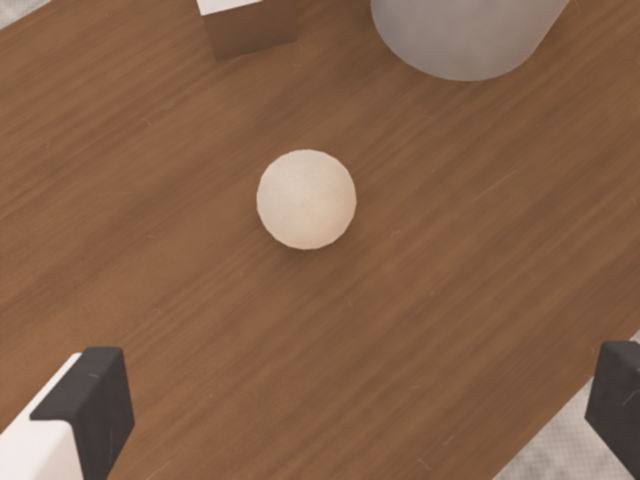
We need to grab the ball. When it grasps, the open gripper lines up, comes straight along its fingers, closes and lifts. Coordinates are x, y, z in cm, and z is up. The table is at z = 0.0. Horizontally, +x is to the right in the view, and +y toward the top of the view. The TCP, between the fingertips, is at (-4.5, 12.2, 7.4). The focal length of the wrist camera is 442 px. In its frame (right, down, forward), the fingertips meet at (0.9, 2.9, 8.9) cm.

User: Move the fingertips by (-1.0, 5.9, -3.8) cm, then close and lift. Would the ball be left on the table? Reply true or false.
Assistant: true

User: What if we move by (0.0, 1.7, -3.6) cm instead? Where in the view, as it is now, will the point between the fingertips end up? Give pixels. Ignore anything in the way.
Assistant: (347, 317)

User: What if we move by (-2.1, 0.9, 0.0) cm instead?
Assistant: (258, 340)

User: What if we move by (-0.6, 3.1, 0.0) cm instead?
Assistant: (332, 234)

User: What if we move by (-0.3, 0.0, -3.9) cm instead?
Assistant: (336, 378)
